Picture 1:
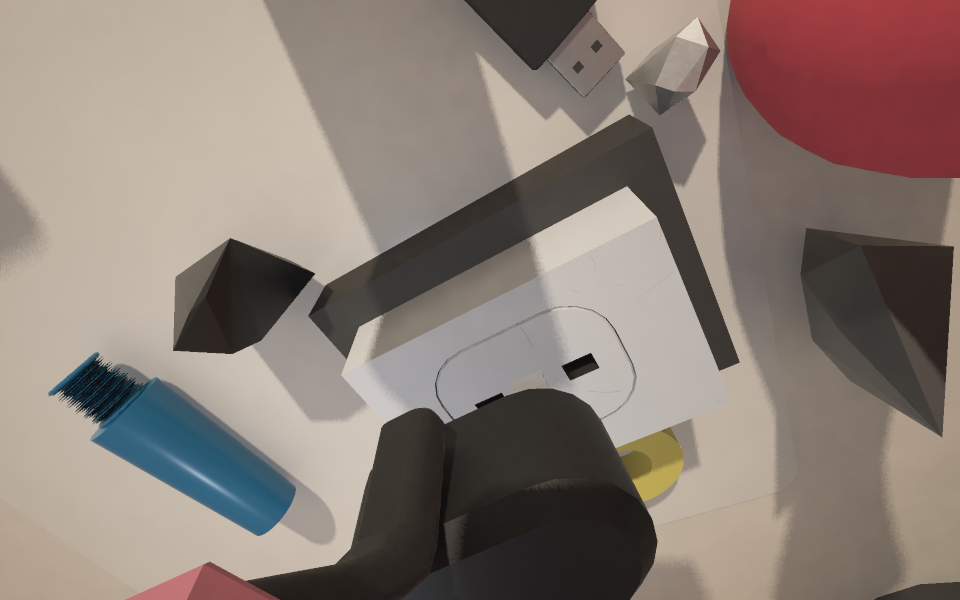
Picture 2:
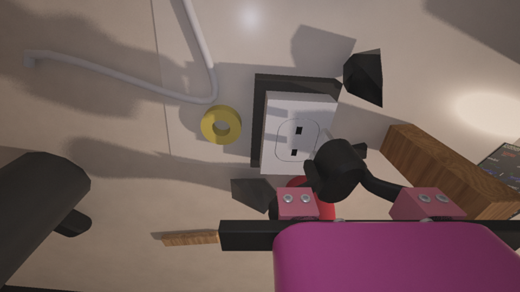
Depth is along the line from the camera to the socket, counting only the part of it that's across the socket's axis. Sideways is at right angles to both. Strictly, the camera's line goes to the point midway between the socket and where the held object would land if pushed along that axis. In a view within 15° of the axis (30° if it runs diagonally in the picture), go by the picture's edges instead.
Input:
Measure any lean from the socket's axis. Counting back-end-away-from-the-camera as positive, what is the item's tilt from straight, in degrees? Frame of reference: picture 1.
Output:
-9 degrees

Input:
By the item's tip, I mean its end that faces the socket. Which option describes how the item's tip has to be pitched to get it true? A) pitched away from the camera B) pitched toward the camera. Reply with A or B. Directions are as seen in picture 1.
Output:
B

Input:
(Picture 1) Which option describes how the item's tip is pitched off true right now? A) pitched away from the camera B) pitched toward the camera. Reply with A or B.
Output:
A

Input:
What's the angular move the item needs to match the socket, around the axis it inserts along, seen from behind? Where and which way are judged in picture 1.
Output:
4 degrees counterclockwise

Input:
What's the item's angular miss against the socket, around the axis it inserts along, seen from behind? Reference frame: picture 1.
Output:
4 degrees clockwise

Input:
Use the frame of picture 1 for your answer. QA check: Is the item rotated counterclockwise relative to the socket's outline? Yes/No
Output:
No

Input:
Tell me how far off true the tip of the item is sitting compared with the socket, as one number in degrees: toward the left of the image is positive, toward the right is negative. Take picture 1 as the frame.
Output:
4°

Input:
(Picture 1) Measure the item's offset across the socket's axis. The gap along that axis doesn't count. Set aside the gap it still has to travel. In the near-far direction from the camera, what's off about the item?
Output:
It's too near the camera.

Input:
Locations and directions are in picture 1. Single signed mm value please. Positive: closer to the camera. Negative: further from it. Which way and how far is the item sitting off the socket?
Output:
7.4

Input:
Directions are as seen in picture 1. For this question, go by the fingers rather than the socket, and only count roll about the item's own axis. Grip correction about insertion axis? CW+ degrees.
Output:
-9°

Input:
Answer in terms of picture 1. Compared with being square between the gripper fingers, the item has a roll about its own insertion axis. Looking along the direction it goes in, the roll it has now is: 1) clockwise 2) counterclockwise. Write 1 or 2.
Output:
1

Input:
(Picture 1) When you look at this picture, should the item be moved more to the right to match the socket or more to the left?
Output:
right

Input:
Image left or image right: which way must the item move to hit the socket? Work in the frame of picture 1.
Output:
Image right

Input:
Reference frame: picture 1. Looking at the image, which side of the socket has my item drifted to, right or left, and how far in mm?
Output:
Left, 12.3 mm
